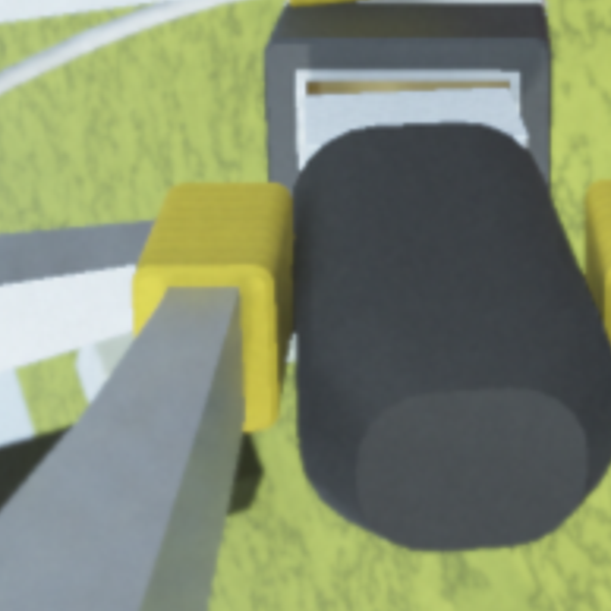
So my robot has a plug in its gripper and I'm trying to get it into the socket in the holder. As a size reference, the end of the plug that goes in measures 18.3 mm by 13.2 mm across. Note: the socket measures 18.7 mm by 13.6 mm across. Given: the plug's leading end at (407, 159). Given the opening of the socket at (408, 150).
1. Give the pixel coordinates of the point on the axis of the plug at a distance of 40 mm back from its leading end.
(455, 387)

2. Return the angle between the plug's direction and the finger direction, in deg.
6°

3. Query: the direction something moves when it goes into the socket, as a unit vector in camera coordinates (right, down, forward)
[0.04, -0.27, 0.96]

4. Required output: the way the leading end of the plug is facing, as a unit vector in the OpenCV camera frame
[-0.09, -0.29, 0.95]

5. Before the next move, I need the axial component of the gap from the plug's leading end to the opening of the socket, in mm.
2 mm

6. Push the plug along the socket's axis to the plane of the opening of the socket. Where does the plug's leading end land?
(408, 150)

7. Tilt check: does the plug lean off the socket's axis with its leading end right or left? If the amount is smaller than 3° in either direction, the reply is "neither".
Left

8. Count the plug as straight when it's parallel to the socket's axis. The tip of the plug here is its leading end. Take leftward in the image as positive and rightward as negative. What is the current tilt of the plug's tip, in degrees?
7°

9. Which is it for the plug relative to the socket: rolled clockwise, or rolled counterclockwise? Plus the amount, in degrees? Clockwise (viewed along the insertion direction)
0°

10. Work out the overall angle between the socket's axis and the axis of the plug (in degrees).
8°
